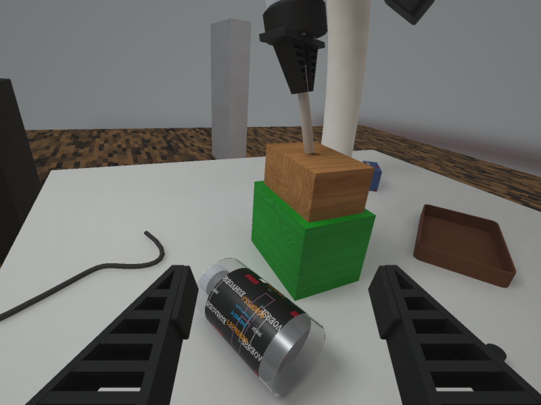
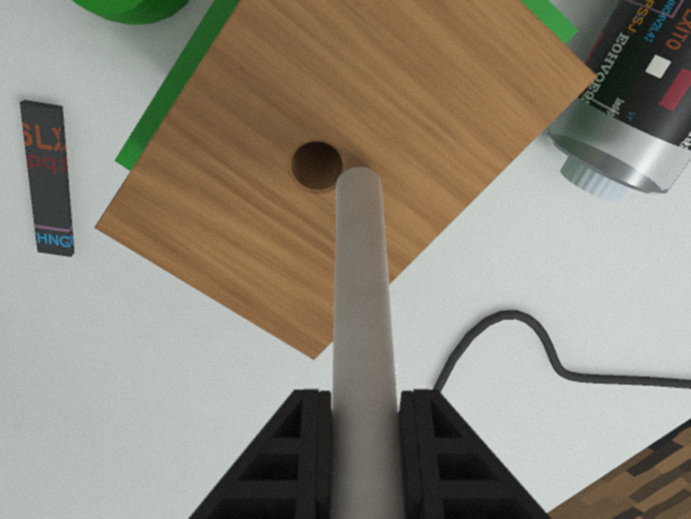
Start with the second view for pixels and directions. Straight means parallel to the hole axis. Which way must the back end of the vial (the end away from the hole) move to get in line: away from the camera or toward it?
Toward it

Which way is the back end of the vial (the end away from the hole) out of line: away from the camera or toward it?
Away from the camera

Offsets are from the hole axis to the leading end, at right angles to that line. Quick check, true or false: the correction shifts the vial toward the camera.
True

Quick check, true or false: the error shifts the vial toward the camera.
False

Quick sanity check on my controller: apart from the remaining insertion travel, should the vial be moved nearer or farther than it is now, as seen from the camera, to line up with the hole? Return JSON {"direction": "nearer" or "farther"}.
{"direction": "nearer"}

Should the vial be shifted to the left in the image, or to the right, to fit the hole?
It should be shifted to the left.

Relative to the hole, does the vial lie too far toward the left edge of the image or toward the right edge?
It lies too far toward the right edge.

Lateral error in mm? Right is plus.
10.7 mm
